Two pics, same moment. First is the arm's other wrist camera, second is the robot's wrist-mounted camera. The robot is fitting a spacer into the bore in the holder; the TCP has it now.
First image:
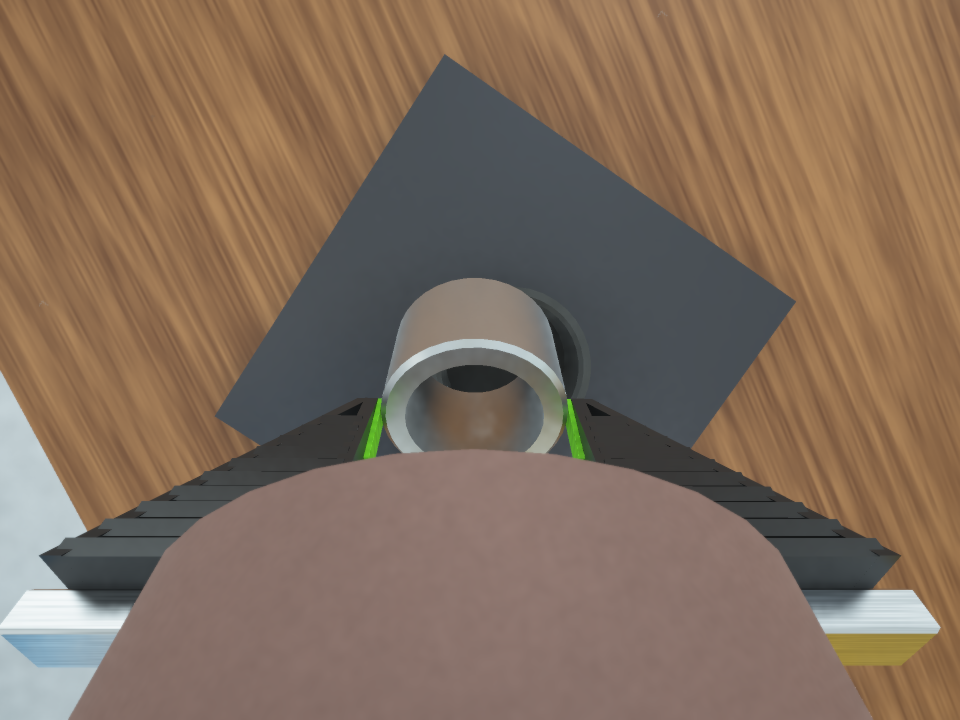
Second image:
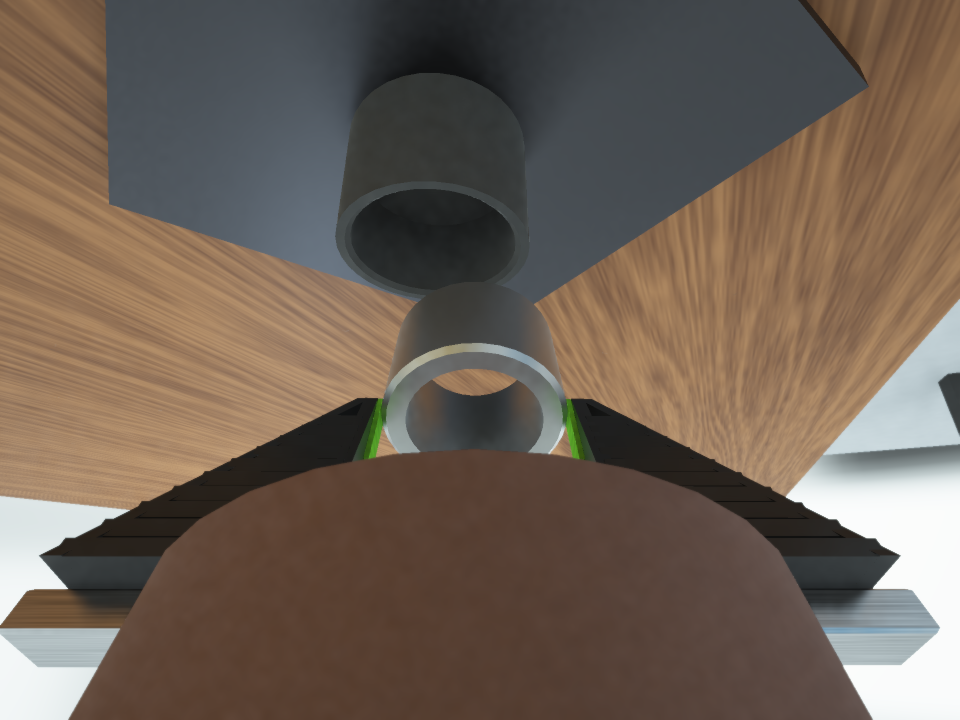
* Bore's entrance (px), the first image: (510, 368)
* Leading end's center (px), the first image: (474, 348)
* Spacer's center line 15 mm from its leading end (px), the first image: (474, 386)
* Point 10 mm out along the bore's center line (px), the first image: (512, 371)
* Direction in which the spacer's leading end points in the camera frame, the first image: [-0.01, -0.58, 0.81]
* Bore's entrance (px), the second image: (433, 251)
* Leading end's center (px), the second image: (474, 351)
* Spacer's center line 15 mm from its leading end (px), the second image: (474, 389)
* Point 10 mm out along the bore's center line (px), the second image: (432, 284)
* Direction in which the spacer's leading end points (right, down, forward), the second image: [-0.01, -0.58, 0.81]
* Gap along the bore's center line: 25 mm
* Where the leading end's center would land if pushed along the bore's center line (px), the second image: (474, 267)
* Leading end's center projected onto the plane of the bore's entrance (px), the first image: (475, 343)
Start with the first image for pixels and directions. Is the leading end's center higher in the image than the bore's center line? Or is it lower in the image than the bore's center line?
Higher
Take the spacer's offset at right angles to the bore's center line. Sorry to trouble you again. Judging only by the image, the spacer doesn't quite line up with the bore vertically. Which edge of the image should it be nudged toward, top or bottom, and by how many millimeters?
Bottom, 8 mm
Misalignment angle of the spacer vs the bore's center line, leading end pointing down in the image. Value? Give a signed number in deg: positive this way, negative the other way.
-31
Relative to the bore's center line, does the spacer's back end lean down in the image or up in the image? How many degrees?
31° down
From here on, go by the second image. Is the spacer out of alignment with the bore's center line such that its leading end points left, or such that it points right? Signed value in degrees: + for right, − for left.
+2
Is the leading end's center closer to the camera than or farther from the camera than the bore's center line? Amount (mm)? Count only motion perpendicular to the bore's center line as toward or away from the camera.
7 mm farther
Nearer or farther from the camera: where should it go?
nearer
